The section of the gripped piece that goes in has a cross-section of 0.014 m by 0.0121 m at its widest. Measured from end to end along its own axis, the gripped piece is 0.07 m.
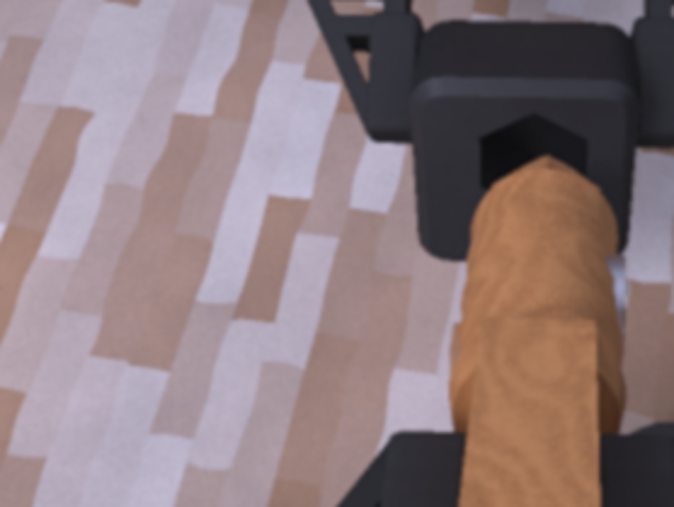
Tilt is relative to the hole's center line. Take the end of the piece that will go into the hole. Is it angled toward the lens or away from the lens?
Away from the lens
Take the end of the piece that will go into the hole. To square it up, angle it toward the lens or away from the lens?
Toward the lens
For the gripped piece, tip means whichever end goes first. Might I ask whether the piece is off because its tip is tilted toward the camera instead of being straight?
No
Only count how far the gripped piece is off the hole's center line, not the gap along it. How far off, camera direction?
5.5 mm too close to the camera.
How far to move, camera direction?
5.5 mm away from the camera.
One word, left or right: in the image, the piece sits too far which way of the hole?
right
